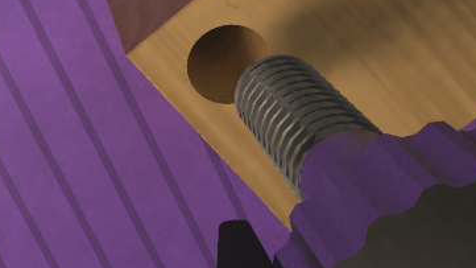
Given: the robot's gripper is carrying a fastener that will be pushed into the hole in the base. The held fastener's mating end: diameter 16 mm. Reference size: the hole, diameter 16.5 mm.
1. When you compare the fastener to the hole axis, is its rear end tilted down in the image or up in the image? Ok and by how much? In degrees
Up, 0.5°

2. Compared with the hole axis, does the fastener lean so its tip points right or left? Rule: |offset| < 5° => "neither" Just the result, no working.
neither

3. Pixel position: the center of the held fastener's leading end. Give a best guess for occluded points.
[275, 93]

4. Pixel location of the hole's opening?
[229, 64]

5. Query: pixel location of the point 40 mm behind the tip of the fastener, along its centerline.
[383, 215]

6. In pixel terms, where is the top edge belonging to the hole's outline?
[232, 24]

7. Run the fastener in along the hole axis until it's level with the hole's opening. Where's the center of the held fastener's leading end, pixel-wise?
[257, 67]
